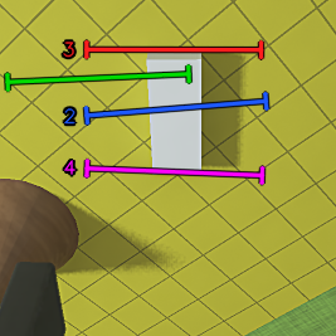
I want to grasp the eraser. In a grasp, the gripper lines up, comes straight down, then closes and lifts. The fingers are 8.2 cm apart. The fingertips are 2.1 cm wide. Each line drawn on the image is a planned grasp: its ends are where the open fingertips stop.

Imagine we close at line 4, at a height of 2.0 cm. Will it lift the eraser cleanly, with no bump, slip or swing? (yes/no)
no
